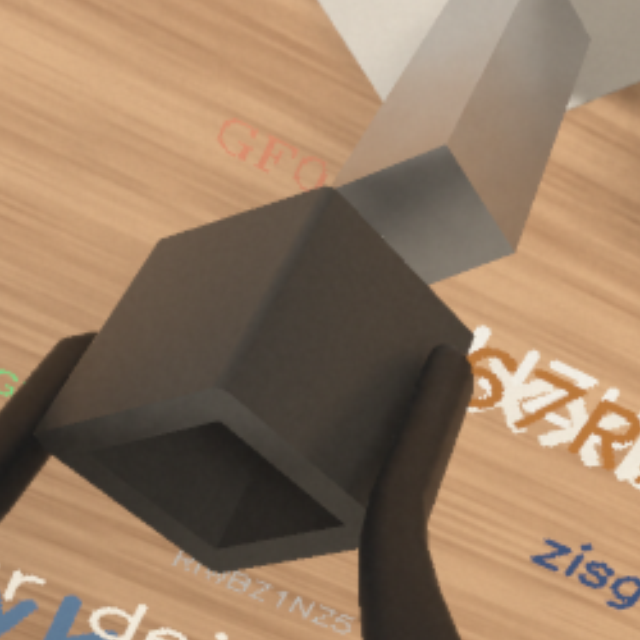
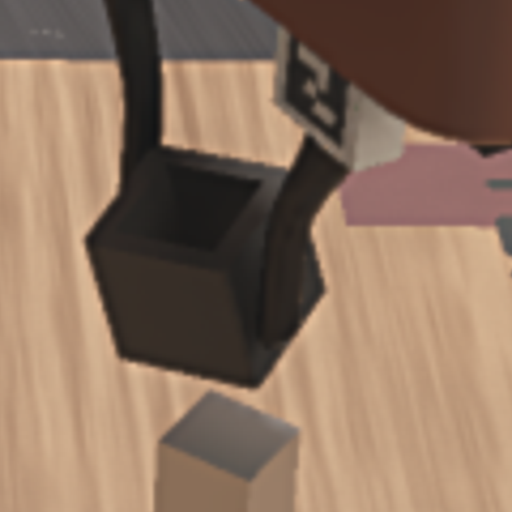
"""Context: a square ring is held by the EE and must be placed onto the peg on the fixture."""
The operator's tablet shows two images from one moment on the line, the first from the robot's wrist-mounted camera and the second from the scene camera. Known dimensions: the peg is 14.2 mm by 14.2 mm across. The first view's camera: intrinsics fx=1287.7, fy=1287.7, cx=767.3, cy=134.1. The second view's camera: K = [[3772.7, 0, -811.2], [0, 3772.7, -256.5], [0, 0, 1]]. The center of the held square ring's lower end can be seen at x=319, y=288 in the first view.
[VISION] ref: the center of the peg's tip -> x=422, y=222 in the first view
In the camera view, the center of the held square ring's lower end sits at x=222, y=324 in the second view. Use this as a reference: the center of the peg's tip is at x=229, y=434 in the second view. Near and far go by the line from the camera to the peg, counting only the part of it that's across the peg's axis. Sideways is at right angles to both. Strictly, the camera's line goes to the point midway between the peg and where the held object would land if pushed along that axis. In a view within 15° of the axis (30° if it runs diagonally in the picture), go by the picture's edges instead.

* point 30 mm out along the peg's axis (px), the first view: x=328, y=415
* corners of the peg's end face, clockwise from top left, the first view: x=326, y=191, x=446, y=144, x=515, y=253, x=399, y=296
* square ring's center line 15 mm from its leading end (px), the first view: x=251, y=422
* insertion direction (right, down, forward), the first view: [0.03, -0.48, 0.88]
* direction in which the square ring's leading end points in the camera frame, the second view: [0.34, 0.82, 0.46]
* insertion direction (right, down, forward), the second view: [0.08, 0.87, 0.49]
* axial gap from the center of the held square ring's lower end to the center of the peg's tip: 14.7 mm
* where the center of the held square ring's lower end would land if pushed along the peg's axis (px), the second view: x=216, y=407
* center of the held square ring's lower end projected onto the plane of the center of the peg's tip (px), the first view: x=366, y=206

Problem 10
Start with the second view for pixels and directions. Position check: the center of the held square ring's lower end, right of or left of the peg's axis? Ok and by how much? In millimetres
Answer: 2.0 mm left

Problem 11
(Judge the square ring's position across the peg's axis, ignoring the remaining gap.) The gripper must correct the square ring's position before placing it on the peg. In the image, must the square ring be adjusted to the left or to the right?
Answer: To the right

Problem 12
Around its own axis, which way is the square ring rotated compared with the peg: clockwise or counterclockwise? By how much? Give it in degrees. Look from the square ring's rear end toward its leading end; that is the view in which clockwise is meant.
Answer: 2 degrees counterclockwise

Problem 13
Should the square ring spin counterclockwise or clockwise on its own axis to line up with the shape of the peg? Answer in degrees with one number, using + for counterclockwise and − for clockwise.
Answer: -2

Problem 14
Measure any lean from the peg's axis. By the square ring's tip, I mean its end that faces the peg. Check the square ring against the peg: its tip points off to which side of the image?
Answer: Right

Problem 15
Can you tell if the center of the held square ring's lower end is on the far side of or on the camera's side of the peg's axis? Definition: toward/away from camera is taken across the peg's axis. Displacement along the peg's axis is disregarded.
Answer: far side

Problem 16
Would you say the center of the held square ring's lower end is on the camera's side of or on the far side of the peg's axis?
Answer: far side

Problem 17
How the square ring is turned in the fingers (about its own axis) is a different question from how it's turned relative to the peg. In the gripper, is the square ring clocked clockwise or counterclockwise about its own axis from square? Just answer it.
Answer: counterclockwise
